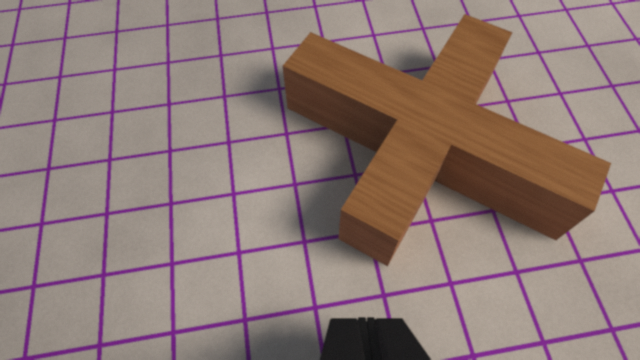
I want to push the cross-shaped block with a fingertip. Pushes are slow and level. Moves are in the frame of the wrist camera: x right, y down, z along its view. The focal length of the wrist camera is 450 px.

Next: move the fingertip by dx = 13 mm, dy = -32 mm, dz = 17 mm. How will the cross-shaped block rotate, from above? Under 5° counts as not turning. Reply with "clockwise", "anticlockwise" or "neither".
neither
